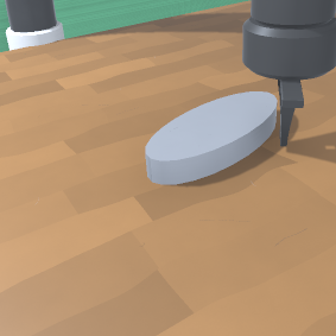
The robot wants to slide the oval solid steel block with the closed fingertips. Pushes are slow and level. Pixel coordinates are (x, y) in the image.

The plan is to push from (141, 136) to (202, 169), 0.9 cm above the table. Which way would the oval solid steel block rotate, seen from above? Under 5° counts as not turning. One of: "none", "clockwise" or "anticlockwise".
anticlockwise
